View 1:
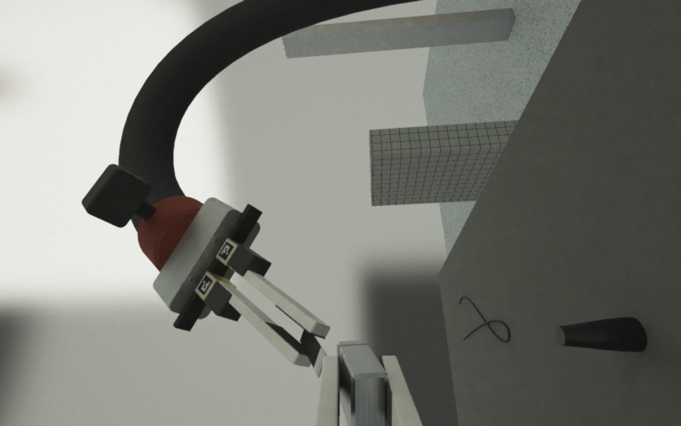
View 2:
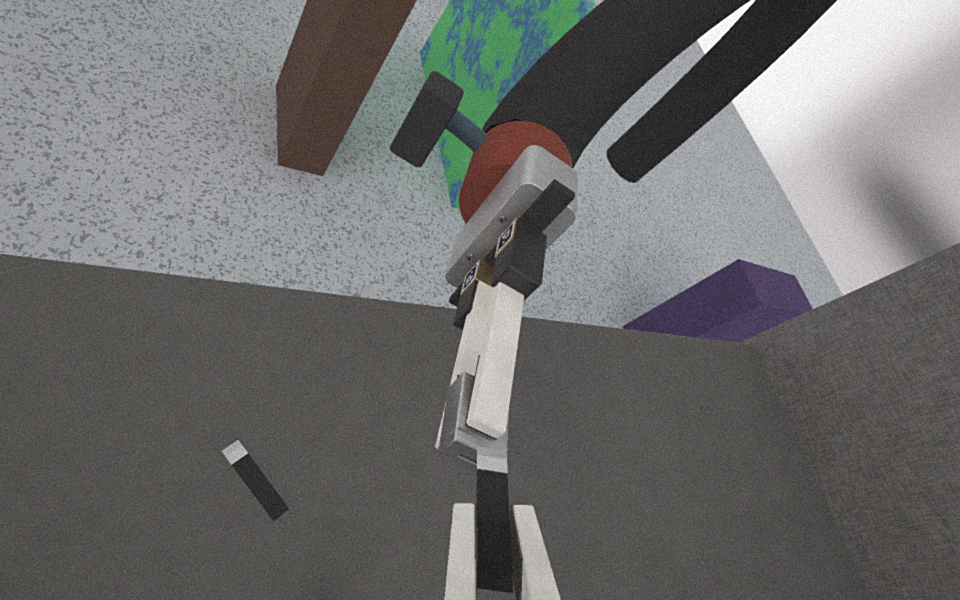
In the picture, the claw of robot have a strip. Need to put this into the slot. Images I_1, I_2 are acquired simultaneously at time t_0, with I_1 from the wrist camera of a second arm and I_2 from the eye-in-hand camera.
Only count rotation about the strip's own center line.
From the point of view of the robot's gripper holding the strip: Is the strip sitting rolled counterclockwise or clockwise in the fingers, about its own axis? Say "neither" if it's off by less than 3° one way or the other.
clockwise
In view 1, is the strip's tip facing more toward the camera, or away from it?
toward
